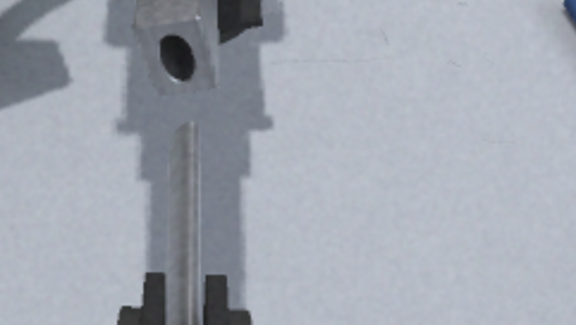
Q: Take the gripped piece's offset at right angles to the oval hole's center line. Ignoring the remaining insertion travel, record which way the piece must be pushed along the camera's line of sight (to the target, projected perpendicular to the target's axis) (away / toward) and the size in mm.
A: Toward, 4.6 mm

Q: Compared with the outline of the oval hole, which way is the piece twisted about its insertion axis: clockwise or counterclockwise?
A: It's twisted clockwise.

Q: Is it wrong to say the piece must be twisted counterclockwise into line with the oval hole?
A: No

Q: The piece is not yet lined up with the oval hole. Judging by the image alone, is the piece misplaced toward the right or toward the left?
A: Toward the right

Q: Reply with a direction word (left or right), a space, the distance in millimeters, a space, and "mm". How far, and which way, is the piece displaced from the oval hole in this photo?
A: right 1.4 mm

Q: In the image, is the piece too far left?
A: No

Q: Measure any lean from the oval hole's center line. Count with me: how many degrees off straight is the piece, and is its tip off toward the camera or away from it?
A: 3 degrees, toward the camera.

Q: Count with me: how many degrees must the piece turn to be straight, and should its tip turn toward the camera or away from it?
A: 3 degrees, away from the camera.

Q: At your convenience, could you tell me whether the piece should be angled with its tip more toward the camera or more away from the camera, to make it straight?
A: Away
